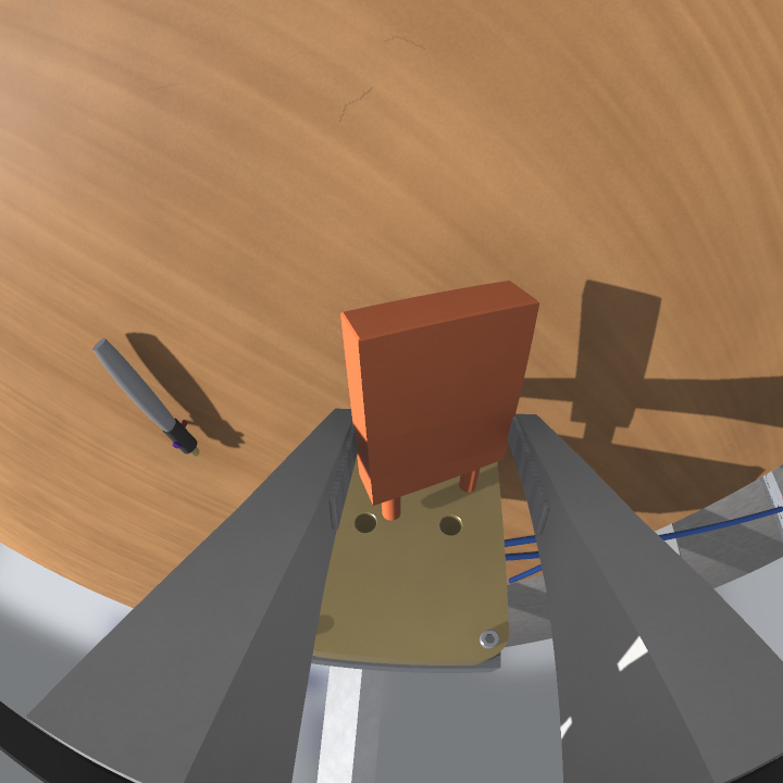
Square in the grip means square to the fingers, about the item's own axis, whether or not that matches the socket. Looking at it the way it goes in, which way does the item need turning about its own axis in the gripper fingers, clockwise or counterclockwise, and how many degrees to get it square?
25.7° clockwise
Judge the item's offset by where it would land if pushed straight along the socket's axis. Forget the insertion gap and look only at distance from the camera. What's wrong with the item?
Too far from the camera.
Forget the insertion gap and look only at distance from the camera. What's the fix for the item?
Move it toward the camera.
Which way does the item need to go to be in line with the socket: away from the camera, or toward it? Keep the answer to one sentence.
It needs to go toward the camera.
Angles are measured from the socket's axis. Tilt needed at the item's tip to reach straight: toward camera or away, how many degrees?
Away, 6.2°
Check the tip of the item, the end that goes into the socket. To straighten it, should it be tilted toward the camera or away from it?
Away from it
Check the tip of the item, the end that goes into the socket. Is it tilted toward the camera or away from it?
Toward the camera
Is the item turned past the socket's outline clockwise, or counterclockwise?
counterclockwise
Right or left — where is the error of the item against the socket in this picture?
Right
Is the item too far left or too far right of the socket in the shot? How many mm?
Right, 6.7 mm
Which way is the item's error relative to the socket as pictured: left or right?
Right
